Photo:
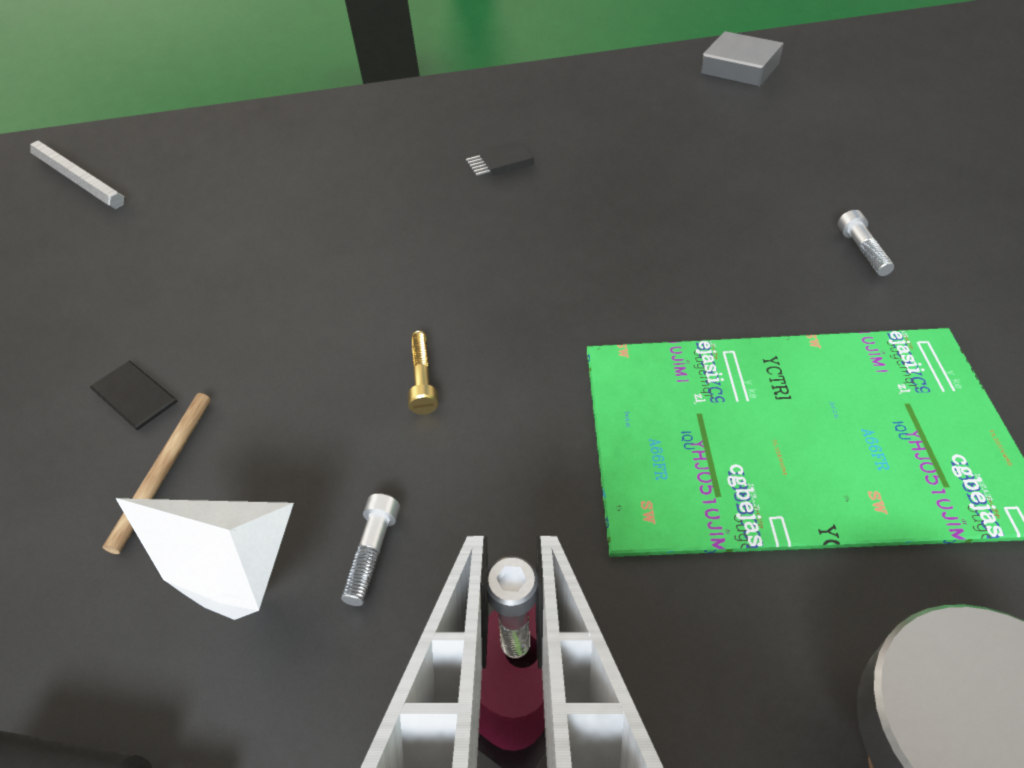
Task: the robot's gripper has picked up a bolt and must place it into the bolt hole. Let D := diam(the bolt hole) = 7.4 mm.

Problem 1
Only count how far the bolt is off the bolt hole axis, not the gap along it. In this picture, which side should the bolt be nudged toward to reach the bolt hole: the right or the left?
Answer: It should be nudged toward the right.
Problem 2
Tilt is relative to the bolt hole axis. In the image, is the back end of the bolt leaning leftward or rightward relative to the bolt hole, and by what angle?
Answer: Leftward, 1.5°
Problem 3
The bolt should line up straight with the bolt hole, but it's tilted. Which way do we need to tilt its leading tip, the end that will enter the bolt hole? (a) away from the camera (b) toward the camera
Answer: a
